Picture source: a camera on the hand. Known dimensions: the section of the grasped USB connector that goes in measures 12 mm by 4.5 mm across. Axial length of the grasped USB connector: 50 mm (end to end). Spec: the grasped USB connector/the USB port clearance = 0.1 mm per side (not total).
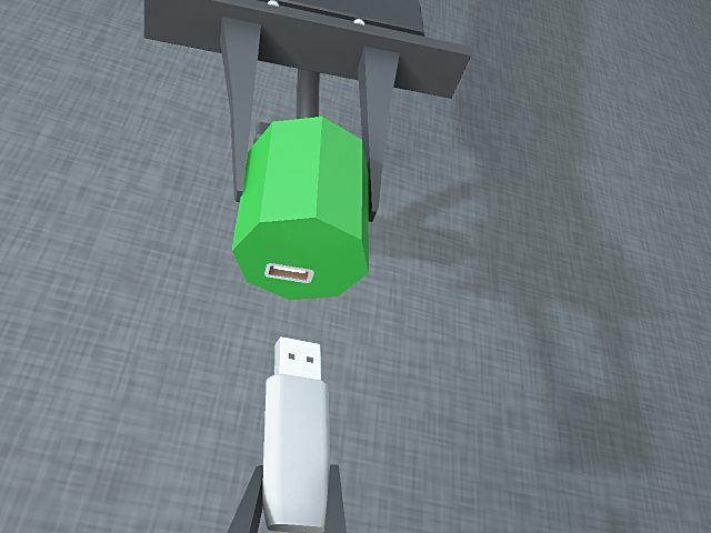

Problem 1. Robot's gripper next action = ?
Tilt the grasped USB connector's rear end 4 degrees to the left, pivoting on its tip. Twist it 11 degrees anticlockwise, as seen from its rear end. Shift the grasped USB connector 4.2 mm to the left. Then slide it straight in.

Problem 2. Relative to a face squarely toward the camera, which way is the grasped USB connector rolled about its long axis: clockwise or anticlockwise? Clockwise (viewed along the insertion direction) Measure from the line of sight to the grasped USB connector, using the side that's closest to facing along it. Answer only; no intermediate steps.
Clockwise

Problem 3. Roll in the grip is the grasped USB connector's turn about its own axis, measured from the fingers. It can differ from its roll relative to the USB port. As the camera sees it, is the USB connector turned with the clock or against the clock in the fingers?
with
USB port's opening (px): x=289, y=273
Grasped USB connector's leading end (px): x=297, y=343
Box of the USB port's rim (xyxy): [268, 265, 310, 280]
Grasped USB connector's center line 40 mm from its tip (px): x=297, y=486
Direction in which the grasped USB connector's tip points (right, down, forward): [-0.05, -0.80, 0.60]
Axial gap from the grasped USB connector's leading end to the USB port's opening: 24.2 mm
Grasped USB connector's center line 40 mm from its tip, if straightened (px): x=287, y=485
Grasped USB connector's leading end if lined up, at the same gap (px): x=282, y=342
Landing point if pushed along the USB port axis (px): x=303, y=274
